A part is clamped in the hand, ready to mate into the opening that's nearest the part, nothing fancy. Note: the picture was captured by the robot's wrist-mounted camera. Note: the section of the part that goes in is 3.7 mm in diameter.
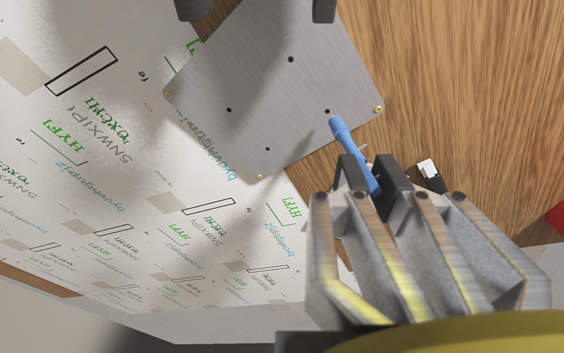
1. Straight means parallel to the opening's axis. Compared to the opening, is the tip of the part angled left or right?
Left.
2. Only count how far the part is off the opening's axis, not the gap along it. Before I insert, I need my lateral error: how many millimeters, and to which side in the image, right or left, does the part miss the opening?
3 mm, right
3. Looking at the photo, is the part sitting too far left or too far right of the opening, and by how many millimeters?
Too far right, 3 mm
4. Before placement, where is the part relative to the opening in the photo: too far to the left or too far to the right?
It's too far to the right.
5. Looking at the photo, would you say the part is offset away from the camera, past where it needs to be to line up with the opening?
No
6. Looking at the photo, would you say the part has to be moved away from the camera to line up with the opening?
Yes
